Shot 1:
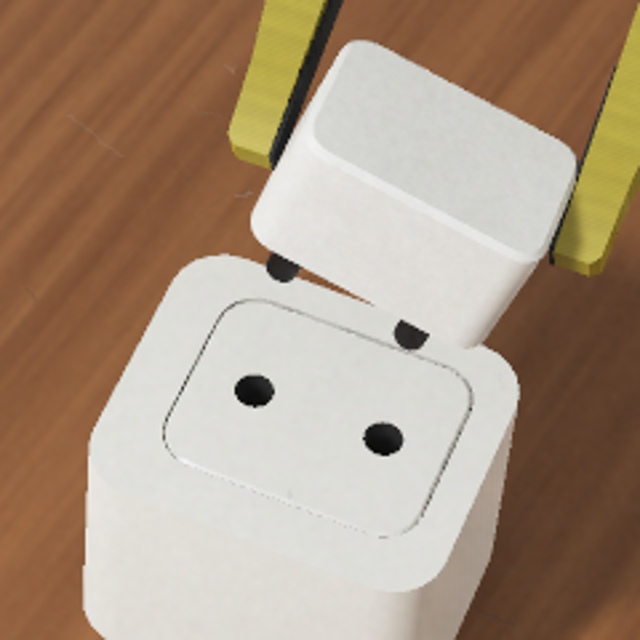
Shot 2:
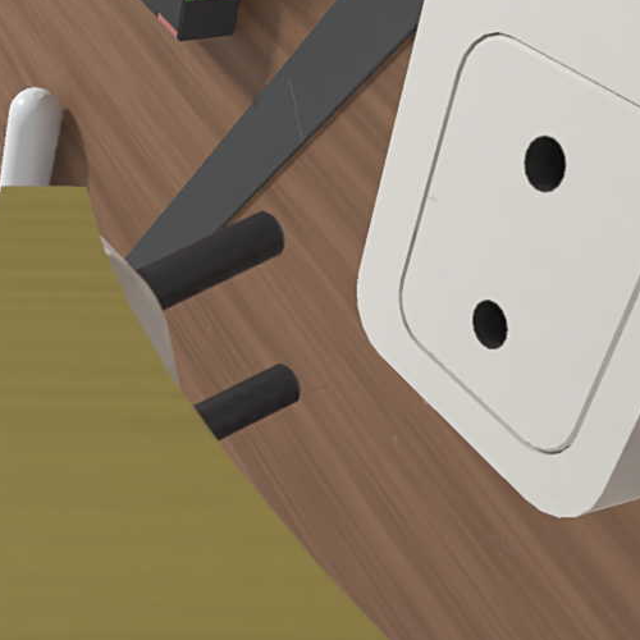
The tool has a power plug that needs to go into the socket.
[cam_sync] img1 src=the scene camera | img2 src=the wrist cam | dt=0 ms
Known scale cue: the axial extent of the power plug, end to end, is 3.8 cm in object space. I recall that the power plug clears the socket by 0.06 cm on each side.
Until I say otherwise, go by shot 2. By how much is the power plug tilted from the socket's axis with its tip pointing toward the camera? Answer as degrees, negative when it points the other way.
7
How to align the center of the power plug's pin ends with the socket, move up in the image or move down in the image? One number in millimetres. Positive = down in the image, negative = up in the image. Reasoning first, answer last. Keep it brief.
Tip at [283, 309], socket at [515, 248]
Gap along the axis ≈ 26.8 mm
Pushed straight in, it lands at [510, 263]
Its miss has a component of 13.4 px down in the image
Scale that way ≈ 9.71 px/mm
Offset = 13.4 / 9.71 = 1.4 mm
=> -1.4
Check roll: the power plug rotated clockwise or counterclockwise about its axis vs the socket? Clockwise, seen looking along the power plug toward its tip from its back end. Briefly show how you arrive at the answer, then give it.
Across its tip, its midline runs from [272, 211] to [293, 394]
Matched to the socket, that would run from [274, 213] to [291, 393]
So it's rolled about 2° counterclockwise
=> Counterclockwise
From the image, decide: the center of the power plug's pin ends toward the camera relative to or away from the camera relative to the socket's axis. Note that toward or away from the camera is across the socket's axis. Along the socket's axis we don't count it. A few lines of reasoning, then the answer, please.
Shot 2: tip at [283, 309], socket at [515, 248]
Shot 1: tip at [343, 304], socket at [318, 414]
Let g be the gap along the axis, d the offset away from shot 2's camera, and s the offset downward in shot 2
s ≈ 1.4 mm
In shot 2 it looks 21.1 mm out along the axis: 0.76 g + 0.65 d = 21.1
In shot 1 it looks 14.7 mm out along the axis: 0.57 g - 0.76 d + 0.31 s = 14.7
Solving: g = 26.7 mm, d = 1.2 mm
=> Away
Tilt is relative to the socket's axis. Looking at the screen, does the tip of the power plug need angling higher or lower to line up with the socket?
Lower
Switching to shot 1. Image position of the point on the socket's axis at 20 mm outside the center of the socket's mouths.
[328, 329]
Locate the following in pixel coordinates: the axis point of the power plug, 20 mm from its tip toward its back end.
[395, 224]
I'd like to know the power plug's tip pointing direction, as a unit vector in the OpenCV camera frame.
[-0.29, 0.58, 0.76]
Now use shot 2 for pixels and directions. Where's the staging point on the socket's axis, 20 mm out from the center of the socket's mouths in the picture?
[347, 282]
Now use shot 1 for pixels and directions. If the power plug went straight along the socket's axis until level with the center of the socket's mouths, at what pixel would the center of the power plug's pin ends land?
[330, 419]
